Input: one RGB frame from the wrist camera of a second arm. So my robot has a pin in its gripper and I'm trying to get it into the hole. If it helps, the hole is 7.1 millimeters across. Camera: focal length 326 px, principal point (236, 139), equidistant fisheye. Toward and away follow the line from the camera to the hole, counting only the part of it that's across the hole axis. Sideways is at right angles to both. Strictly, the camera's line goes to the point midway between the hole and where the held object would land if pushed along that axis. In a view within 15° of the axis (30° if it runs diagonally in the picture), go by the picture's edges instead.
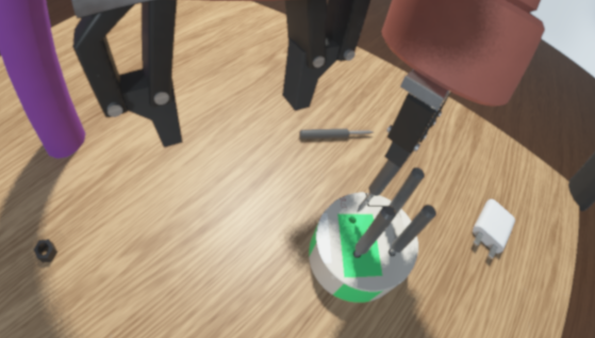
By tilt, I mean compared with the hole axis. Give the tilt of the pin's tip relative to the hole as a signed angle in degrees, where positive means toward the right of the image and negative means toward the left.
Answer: -5°
